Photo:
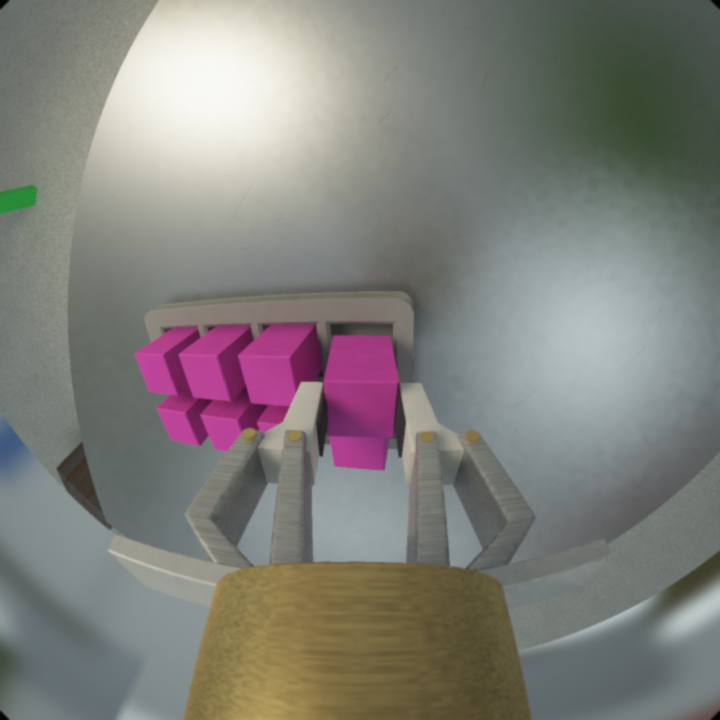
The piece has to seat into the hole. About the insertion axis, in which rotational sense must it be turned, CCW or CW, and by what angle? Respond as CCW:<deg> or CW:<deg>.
CCW:4

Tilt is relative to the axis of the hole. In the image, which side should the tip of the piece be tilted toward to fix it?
Right

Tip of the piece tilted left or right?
Left

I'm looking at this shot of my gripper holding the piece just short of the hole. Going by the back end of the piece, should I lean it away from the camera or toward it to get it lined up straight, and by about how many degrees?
Away from the camera, 4°
